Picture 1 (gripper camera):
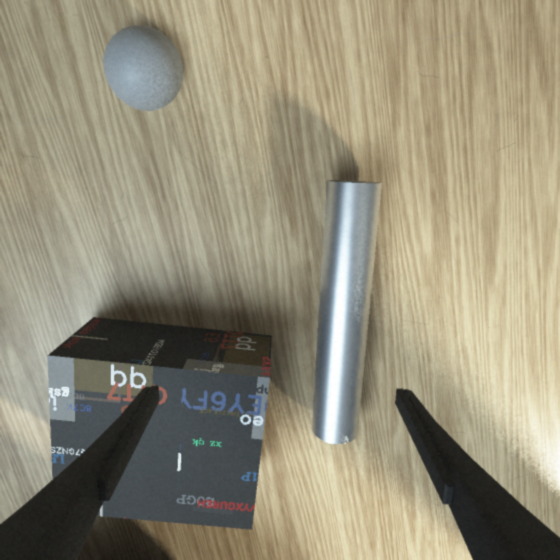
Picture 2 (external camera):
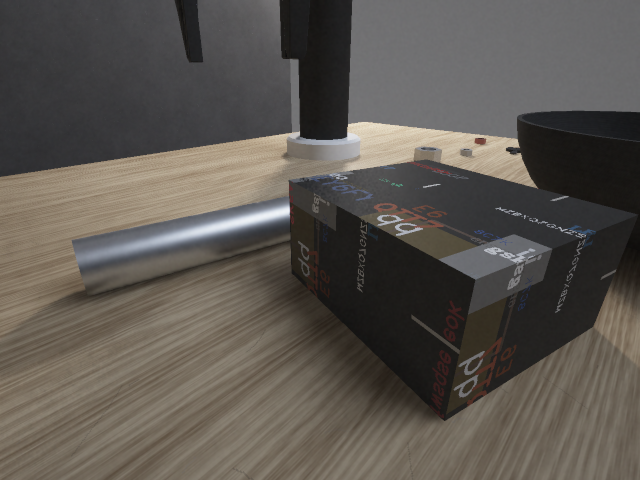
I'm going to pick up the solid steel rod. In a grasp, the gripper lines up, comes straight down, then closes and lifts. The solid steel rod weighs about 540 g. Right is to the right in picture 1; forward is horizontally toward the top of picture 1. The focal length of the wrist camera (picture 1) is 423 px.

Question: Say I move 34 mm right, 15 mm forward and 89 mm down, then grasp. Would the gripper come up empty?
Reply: No

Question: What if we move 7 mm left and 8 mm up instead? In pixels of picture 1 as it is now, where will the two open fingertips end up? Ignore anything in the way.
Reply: (127, 407) and (378, 410)

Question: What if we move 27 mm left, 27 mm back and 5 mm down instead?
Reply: (91, 452) and (308, 454)

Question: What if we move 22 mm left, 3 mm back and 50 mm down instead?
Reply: (141, 340) and (315, 342)

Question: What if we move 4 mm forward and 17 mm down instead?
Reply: (171, 358) and (384, 360)

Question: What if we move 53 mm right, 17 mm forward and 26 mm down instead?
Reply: (317, 315) and (523, 317)

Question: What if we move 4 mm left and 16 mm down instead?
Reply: (159, 369) and (371, 371)
